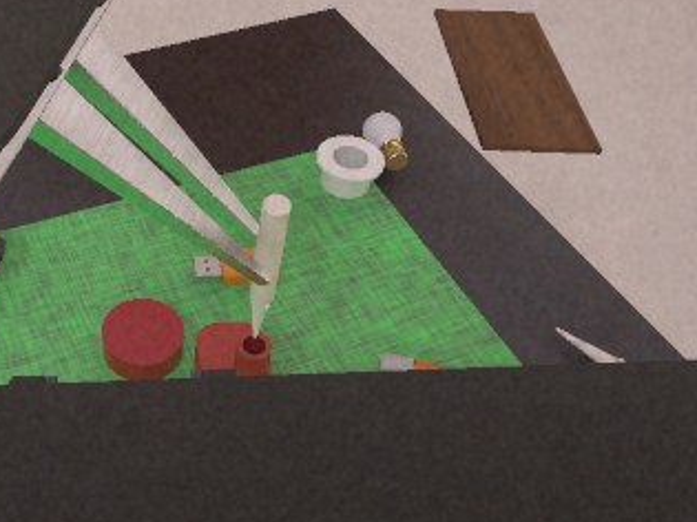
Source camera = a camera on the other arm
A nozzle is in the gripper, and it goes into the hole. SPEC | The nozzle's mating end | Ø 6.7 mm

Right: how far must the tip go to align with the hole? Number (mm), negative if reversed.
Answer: 0

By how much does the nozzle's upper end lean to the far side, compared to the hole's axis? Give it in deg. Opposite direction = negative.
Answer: -6

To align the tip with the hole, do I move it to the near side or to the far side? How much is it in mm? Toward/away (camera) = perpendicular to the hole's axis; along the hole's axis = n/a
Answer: far side, 1 mm

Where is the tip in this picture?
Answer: (255, 335)

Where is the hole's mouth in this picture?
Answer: (254, 345)

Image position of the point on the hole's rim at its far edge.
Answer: (255, 335)

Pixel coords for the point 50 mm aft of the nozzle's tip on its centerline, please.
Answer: (268, 252)

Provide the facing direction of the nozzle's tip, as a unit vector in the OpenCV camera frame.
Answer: [0.01, 0.62, 0.78]

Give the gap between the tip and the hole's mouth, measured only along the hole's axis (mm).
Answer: 7 mm

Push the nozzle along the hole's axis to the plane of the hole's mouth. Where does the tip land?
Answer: (253, 347)

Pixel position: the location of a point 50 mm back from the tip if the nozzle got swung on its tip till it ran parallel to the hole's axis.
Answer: (271, 240)
